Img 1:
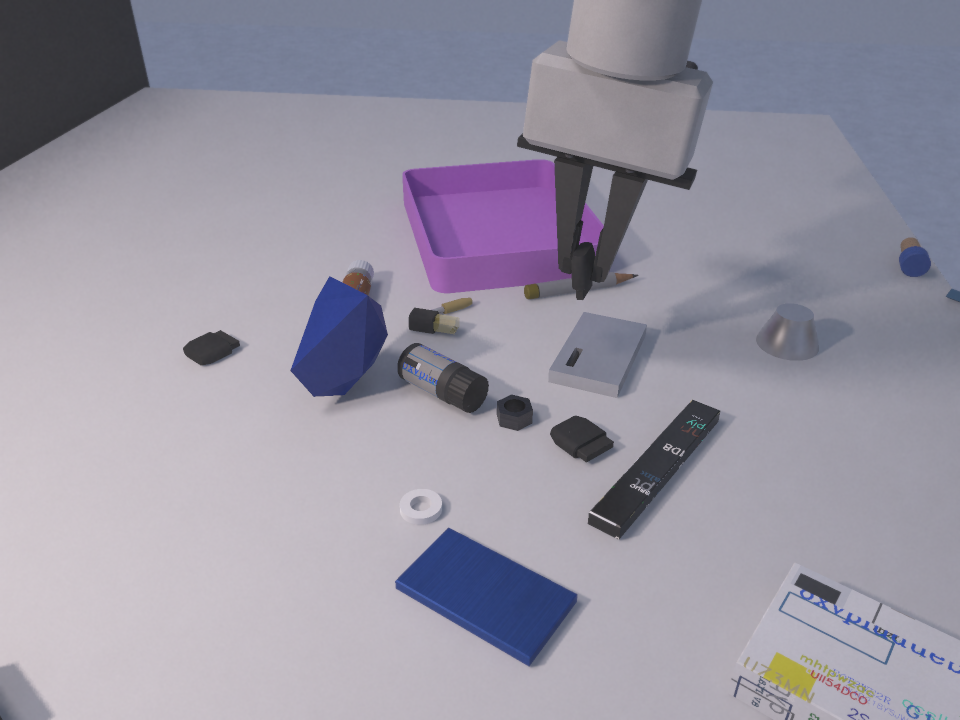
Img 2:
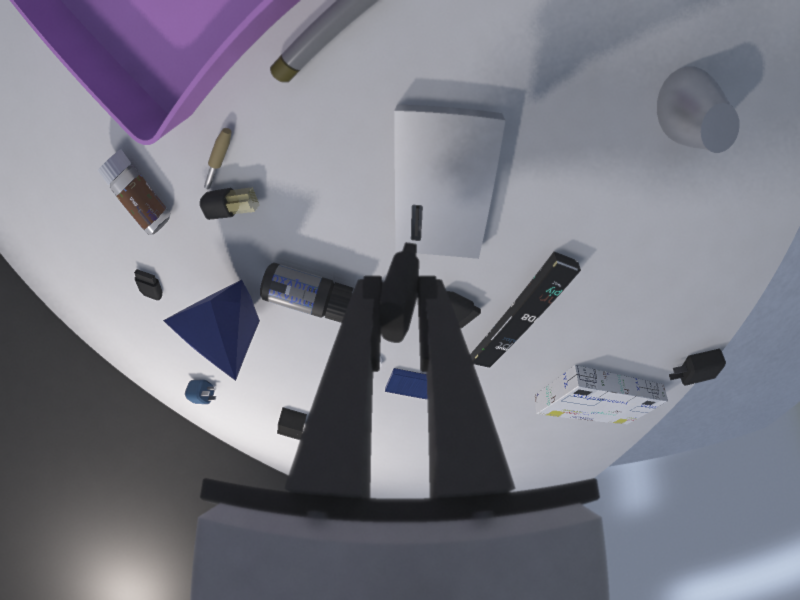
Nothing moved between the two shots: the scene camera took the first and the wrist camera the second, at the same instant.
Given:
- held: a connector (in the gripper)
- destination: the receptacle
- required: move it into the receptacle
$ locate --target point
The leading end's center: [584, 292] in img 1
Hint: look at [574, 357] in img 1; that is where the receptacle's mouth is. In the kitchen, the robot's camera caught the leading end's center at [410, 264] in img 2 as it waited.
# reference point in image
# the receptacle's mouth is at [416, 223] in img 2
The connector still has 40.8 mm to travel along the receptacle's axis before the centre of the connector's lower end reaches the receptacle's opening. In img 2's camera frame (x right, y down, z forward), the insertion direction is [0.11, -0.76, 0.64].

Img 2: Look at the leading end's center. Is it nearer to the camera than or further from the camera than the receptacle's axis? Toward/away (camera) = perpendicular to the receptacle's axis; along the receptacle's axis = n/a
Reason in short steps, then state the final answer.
Img 2: leading end at [410, 264], receptacle at [416, 223]
Img 1: leading end at [584, 292], receptacle at [574, 357]
Let g be the gap along the axis, d the offset away from img 2's camera, and s the offset to the right in img 2
s ≈ -0.5 mm
In img 2 it looks 15.4 mm out along the axis: 0.6 g + 0.8 d = 15.4
In img 1 it looks 40.0 mm out along the axis: 0.83 g - 0.52 d - 0.17 s = 40.0
Solving: g = 40.9 mm, d = -11.4 mm
=> nearer
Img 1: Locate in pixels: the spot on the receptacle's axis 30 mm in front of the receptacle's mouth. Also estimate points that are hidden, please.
[577, 316]
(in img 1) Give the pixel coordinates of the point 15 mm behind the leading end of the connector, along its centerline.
[583, 270]
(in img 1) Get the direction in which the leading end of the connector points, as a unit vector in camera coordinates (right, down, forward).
[0.11, 0.85, 0.51]
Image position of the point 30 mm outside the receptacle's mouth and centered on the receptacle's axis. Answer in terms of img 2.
[411, 266]
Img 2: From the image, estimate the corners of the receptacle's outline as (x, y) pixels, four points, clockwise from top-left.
[411, 204], [423, 205], [421, 241], [410, 240]
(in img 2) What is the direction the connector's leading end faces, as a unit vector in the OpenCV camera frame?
[0.23, -0.74, 0.64]
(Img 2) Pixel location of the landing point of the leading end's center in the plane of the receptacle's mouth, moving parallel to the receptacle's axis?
[418, 204]
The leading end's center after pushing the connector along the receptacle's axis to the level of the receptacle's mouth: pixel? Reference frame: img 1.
[580, 348]
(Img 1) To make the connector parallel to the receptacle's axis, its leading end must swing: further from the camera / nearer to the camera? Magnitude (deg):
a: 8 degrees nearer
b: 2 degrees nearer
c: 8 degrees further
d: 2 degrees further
d
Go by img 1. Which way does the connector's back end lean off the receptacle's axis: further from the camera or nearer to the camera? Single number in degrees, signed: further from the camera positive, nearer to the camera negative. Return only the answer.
+2
